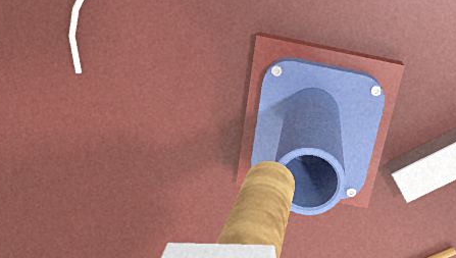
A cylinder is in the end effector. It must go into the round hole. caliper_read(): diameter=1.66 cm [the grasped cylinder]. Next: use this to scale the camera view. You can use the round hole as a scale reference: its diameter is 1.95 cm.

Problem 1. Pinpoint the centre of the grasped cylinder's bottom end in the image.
(269, 184)

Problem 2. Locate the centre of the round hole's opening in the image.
(308, 182)

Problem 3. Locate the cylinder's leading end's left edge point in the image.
(245, 180)

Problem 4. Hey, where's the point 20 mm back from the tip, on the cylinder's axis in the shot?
(260, 212)

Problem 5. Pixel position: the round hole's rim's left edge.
(279, 179)

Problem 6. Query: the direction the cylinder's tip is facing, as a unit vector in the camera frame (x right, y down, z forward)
[0.02, -0.43, 0.90]

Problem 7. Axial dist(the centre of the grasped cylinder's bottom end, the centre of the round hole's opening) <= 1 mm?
Yes

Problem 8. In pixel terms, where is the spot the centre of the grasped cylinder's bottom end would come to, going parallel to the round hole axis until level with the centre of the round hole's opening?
(270, 183)

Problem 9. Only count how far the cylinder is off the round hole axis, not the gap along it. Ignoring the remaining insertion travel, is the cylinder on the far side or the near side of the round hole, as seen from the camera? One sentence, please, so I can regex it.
It is on the far side.

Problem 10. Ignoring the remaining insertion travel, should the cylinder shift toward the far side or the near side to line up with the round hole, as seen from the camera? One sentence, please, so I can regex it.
It should shift toward the near side.

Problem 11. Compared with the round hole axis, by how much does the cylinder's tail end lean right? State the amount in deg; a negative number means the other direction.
-3

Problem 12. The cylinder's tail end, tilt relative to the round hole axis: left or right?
Left
